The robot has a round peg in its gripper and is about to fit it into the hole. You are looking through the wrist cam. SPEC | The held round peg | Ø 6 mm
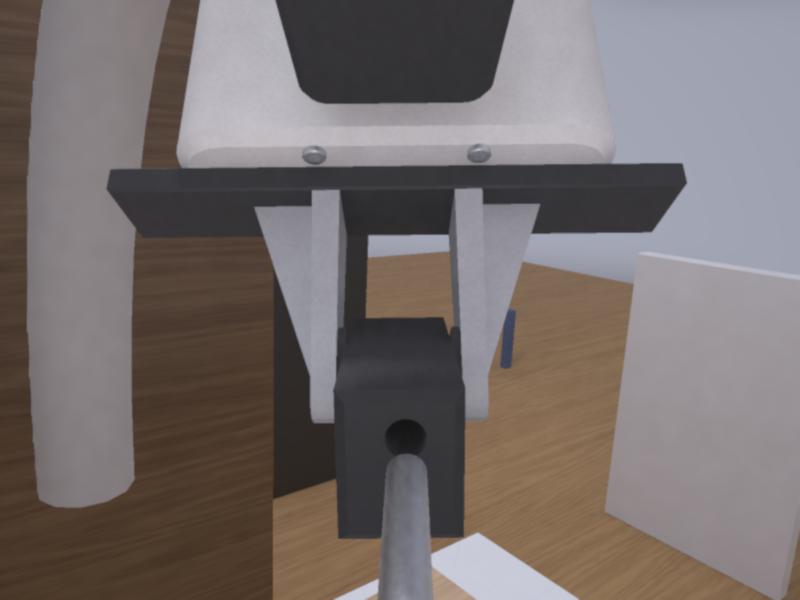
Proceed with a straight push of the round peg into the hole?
Not yet. Tilt the round peg's rear end 2 degrees closer to the camera, pivoting on its tip. Move the round peg 2.7 mm closer to the camera. Then slide it straight in.
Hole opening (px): (405, 438)
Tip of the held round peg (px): (406, 472)
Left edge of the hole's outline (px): (384, 439)
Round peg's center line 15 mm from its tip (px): (406, 533)
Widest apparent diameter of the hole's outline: 42 px
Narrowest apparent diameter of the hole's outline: 39 px
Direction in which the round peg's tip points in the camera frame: [0.01, -0.24, 0.97]
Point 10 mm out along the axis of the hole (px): (406, 468)
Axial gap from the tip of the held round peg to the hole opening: 5.8 mm
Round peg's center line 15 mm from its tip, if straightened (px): (408, 528)
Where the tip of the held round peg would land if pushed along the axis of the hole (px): (406, 454)
